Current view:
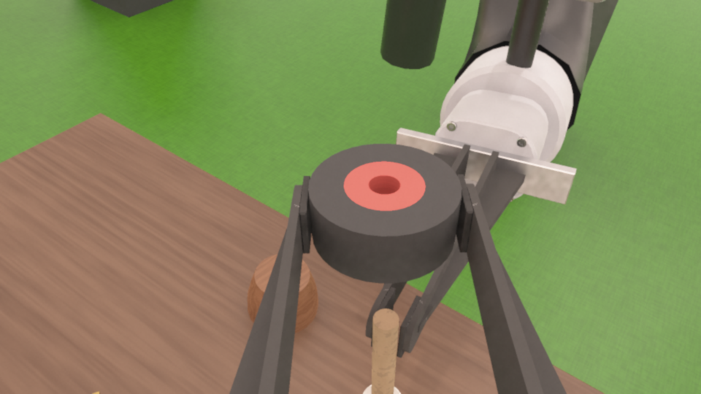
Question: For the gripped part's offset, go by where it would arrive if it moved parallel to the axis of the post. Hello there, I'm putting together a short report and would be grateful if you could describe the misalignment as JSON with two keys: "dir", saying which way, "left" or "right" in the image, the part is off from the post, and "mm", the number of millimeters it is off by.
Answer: {"dir": "left", "mm": 1.9}
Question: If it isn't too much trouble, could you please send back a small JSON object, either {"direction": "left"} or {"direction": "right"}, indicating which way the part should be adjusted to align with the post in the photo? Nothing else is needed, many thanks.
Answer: {"direction": "right"}
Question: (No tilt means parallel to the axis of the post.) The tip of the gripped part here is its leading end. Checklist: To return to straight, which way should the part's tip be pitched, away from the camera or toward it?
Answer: The tip should be pitched 2° away from the camera.
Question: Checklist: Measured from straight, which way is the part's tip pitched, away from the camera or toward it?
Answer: The tip is pitched 2° toward the camera.
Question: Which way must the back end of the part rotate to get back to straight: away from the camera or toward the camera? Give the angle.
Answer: Toward the camera, 2°
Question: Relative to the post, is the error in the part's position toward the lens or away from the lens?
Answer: Away from the lens
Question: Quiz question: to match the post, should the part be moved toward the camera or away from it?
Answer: Toward it
